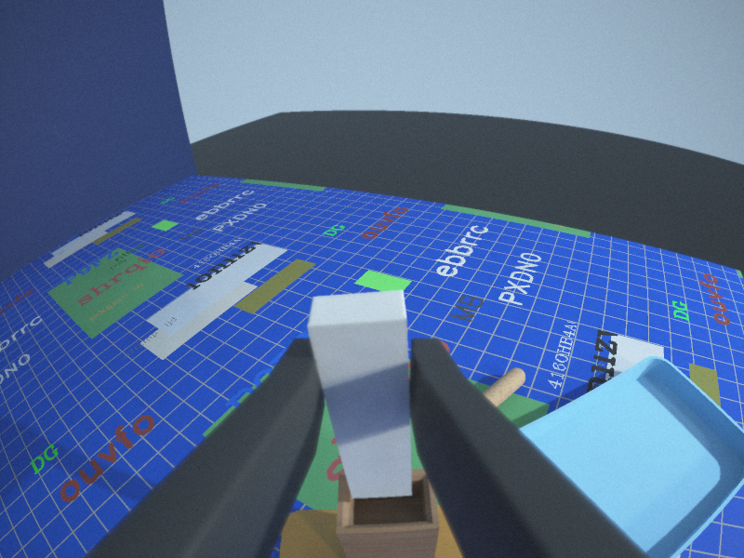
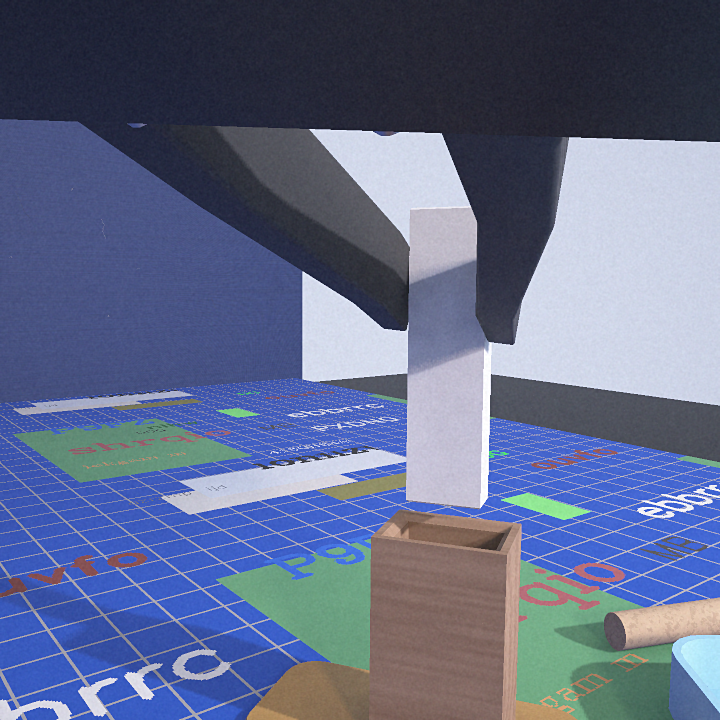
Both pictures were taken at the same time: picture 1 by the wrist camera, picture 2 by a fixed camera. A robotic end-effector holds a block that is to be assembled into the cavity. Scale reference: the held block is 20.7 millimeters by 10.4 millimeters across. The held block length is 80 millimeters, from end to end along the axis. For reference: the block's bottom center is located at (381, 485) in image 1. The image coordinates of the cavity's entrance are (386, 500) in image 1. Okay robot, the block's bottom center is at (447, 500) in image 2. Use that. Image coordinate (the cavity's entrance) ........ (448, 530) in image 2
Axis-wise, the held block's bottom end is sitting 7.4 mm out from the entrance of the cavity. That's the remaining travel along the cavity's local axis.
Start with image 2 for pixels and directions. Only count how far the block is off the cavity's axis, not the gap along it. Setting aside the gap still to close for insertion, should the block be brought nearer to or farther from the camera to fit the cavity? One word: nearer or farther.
nearer
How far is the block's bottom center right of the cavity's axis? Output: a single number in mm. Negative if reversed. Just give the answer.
-0.6
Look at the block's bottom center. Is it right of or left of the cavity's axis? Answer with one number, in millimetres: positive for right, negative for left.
-0.6
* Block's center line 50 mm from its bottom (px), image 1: (369, 396)
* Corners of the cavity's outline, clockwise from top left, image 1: (349, 481), (422, 477), (426, 519), (347, 523)
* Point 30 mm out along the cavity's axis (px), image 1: (381, 459)
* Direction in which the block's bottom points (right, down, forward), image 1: [0.09, 0.83, 0.55]
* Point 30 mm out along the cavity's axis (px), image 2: (450, 422)
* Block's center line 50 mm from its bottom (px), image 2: (450, 320)
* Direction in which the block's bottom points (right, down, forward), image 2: [-0.01, 0.99, 0.10]
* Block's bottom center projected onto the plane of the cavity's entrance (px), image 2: (446, 526)
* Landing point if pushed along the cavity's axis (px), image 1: (382, 493)
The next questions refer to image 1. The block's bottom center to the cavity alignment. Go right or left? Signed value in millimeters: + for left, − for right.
-1.0
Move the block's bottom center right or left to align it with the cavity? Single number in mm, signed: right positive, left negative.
1.0
